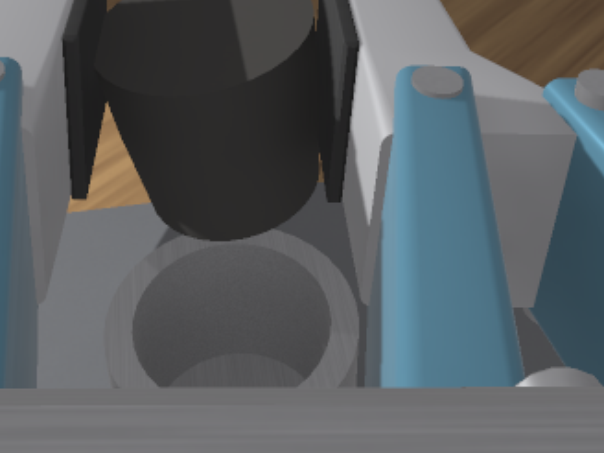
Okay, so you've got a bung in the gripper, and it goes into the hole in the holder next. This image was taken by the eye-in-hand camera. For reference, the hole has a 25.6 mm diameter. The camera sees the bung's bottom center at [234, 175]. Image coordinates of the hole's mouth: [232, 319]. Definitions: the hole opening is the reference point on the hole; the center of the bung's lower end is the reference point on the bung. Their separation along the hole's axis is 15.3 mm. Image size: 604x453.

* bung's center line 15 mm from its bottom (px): [214, 84]
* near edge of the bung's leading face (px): [238, 239]
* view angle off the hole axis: 39°
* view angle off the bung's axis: 48°
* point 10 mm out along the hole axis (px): [229, 265]
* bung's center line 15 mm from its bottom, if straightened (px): [230, 83]
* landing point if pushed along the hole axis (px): [238, 258]
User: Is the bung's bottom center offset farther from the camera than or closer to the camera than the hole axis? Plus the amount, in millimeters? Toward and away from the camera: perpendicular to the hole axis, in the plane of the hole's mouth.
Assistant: 10 mm farther
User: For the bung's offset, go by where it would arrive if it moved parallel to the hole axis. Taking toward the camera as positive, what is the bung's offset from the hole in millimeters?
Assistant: -10 mm
